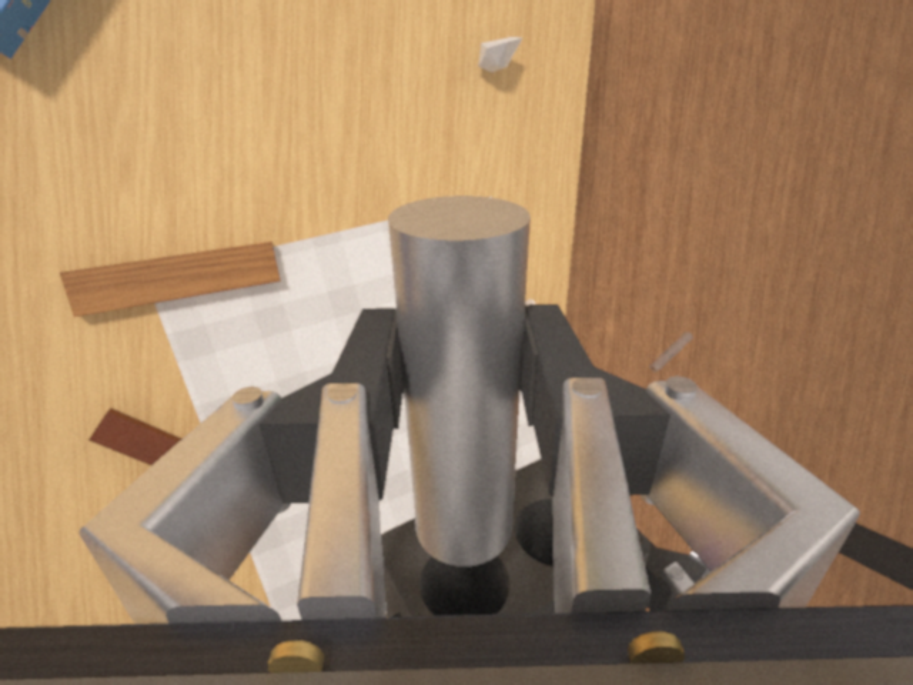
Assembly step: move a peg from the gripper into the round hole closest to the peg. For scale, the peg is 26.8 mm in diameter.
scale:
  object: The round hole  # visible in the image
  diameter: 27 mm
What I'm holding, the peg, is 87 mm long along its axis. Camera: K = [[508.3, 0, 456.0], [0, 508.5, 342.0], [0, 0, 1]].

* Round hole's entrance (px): (464, 581)
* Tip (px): (464, 522)
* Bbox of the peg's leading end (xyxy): [416, 486, 512, 565]
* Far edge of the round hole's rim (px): (464, 542)
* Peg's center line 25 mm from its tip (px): (462, 456)
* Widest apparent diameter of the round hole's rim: 90 px
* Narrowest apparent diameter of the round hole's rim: 83 px
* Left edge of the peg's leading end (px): (416, 523)
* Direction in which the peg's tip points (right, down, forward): [0.02, 0.85, 0.52]
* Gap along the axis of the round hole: 23.5 mm
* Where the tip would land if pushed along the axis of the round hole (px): (464, 574)
